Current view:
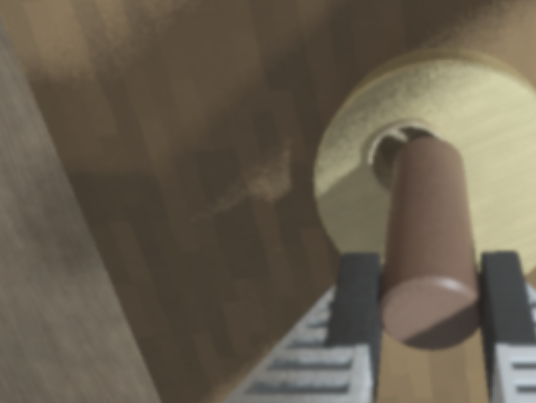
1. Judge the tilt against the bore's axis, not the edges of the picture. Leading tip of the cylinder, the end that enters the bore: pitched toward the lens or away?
Toward the lens

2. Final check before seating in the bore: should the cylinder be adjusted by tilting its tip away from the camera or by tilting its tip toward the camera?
It should be adjusted by tilting its tip 10.2° away from the camera.

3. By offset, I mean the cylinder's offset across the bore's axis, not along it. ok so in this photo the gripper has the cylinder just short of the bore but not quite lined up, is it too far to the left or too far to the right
too far to the right

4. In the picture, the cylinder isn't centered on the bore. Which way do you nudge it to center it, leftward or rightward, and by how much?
Leftward, 6.3 mm
